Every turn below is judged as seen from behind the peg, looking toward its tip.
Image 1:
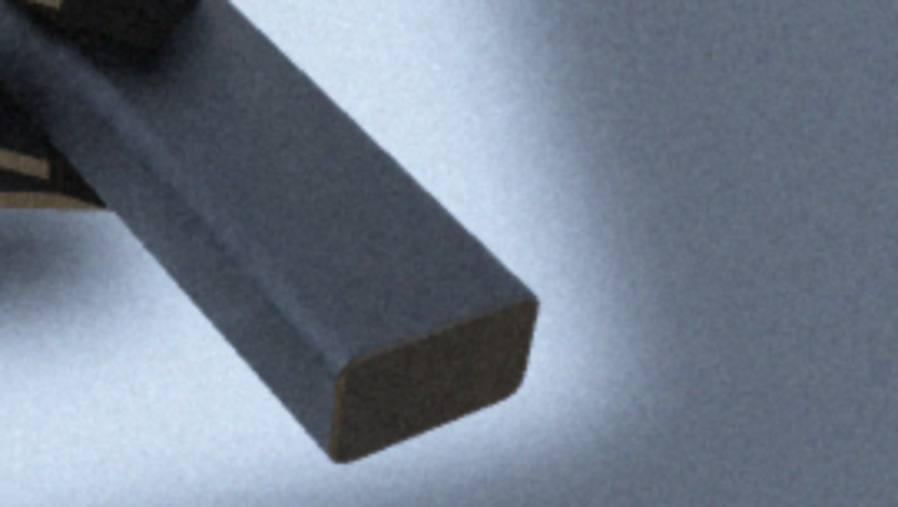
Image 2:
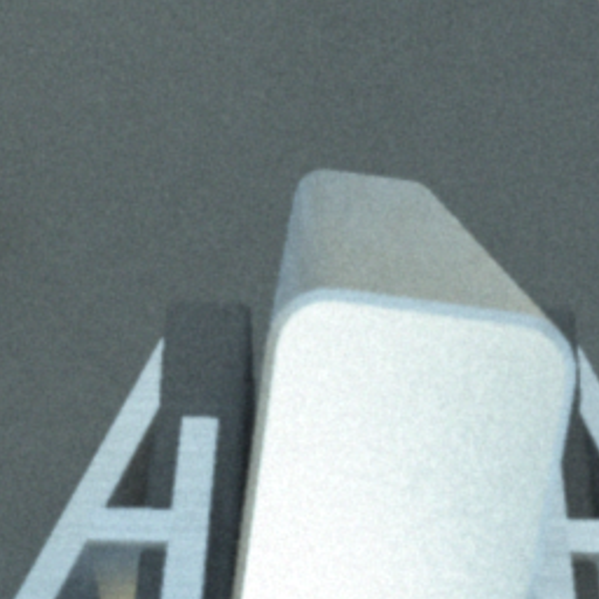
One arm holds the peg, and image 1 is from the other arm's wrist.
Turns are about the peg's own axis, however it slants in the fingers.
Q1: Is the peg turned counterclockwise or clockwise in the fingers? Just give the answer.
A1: Clockwise

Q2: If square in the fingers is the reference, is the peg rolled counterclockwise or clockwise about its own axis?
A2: Clockwise
